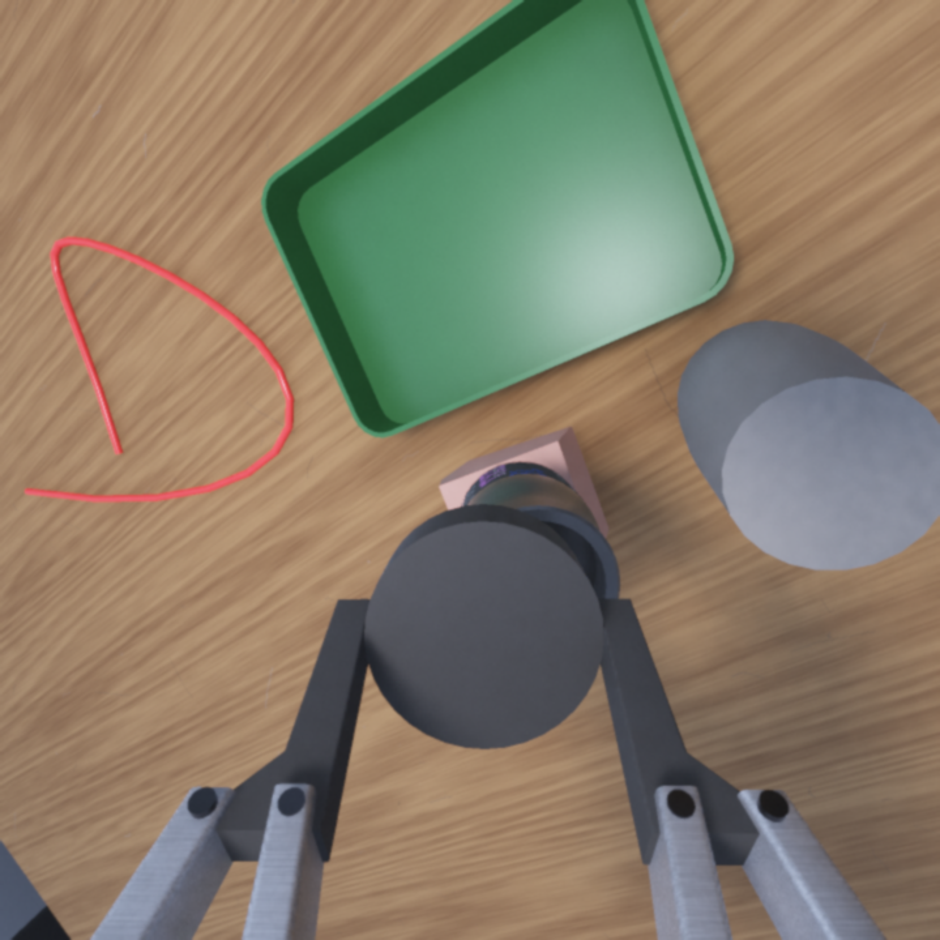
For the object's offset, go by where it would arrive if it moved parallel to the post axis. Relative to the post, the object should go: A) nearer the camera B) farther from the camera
B
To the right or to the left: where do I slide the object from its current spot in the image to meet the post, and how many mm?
To the right, 16 mm
